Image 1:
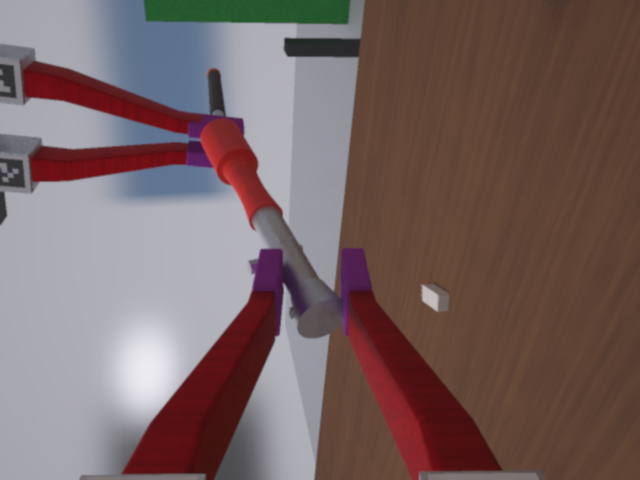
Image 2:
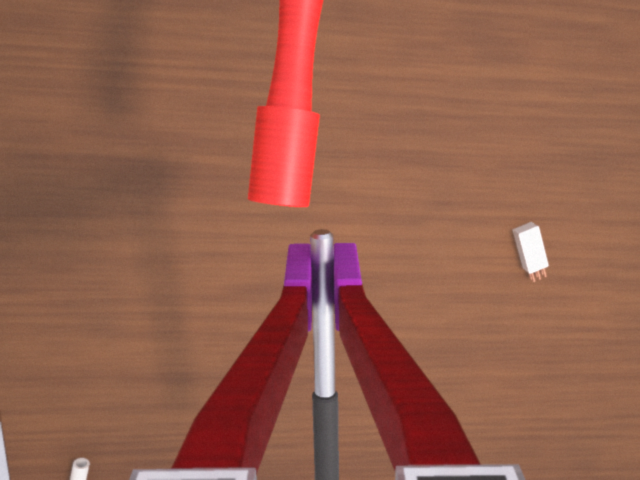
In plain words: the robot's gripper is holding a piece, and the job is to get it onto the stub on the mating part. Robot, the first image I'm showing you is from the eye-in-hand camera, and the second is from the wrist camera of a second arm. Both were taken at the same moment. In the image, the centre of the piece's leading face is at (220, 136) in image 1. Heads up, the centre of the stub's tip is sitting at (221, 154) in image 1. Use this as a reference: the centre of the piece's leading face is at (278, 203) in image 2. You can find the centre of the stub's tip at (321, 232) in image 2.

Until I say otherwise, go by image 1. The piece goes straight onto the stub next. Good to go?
No. Swing the piece's rear end 13° left and 11° towards the camera, pivoting on its leading end. Move the piece 10.8 mm away from the camera. Then slide it straight on.
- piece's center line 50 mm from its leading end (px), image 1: (263, 213)
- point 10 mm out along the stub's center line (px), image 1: (222, 164)
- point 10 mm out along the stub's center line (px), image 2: (321, 194)
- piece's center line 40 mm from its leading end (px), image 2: (296, 37)
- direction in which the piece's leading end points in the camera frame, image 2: [-0.12, 0.99, 0.12]
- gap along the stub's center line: 8.6 mm
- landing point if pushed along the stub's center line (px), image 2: (279, 235)
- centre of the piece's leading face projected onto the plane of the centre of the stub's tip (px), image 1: (219, 128)
